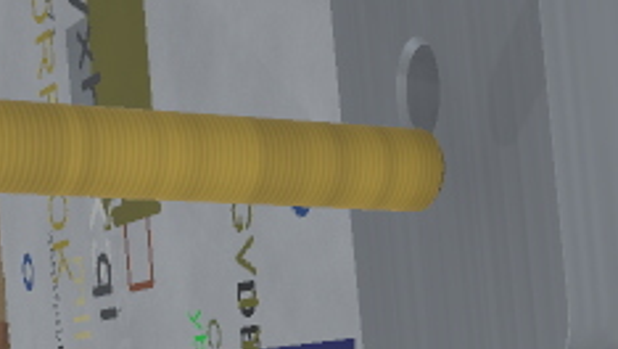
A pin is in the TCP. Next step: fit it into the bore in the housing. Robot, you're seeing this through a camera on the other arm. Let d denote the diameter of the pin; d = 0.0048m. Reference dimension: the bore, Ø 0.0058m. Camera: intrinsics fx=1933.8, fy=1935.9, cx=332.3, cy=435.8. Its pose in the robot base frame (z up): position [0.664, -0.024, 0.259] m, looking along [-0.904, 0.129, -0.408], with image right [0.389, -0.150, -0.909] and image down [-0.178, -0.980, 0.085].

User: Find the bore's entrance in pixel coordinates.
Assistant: (417, 91)
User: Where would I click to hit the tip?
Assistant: (427, 170)
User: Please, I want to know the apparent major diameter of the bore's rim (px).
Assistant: 93
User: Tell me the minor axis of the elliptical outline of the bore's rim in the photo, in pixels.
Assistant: 37
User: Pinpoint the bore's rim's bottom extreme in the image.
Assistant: (418, 137)
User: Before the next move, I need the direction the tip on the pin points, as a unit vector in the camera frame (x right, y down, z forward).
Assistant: [0.87, -0.02, 0.50]
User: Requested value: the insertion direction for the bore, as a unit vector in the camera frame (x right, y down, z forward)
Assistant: [0.93, -0.09, 0.36]
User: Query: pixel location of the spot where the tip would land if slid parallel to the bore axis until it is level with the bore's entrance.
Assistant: (474, 168)
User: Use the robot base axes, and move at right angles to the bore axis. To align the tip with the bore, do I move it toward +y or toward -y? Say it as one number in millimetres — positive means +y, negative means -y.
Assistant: 7.0
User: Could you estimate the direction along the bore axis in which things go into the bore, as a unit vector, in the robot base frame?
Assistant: [0.06, -0.01, -1.00]
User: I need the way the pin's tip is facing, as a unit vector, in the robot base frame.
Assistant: [-0.11, -0.05, -0.99]
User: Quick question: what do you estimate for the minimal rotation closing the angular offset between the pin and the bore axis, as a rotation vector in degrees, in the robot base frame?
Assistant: [2, -10, 0]
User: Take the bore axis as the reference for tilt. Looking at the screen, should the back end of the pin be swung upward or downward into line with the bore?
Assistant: downward
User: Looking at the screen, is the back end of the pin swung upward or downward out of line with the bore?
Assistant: upward
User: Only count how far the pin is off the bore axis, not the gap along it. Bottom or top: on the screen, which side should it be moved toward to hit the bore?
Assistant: top
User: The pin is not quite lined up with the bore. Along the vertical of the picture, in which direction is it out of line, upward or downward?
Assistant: Downward
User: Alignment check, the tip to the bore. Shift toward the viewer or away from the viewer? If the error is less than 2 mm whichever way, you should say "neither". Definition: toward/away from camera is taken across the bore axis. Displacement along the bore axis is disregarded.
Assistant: Away
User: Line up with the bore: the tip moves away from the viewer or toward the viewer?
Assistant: Away
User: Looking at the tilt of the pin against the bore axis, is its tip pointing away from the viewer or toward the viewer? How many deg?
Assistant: 8.5 degrees away
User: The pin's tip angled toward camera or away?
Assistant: away
